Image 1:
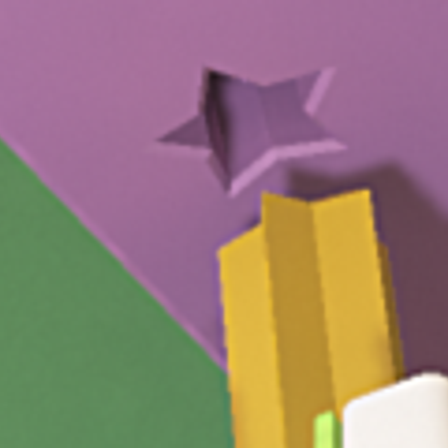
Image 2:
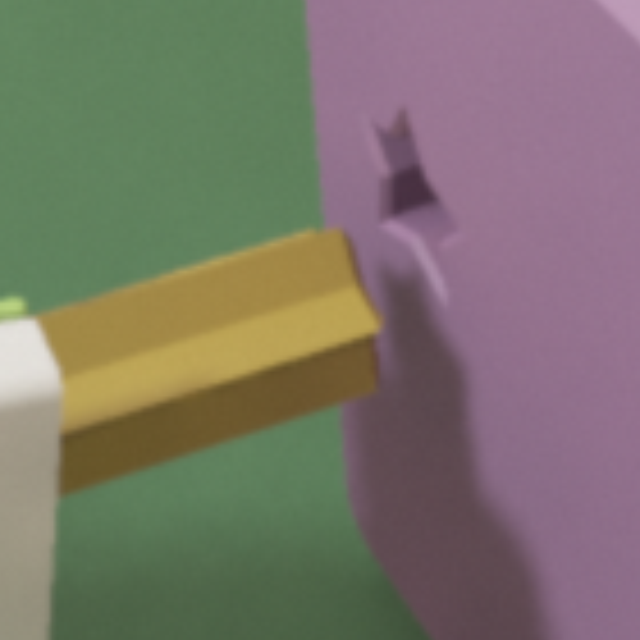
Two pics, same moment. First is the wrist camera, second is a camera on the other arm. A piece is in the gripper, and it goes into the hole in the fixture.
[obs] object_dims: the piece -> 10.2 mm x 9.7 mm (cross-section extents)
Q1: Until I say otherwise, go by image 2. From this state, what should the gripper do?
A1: Swing the piece's rear end 4° toward the bottom of the picture and 4° toward the viewer, pivoting on its tip. Roll it 7° clockwise, as seen from its rear end. Shift the piece 4.2 mm toward the top of the picture and 4.3 mm toward the viewer. Then push it straight in.
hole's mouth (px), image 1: (251, 127)
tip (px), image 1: (305, 223)
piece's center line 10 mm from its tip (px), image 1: (322, 369)
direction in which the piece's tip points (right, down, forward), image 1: [-0.11, -0.77, 0.63]
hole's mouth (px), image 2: (408, 196)
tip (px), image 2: (359, 298)
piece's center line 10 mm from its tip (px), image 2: (192, 351)
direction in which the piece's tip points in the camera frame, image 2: [0.92, -0.29, 0.26]
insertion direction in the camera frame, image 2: [0.87, -0.36, 0.33]
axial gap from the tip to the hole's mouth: 3.5 mm
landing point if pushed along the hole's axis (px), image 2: (413, 275)
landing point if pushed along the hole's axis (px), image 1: (294, 177)
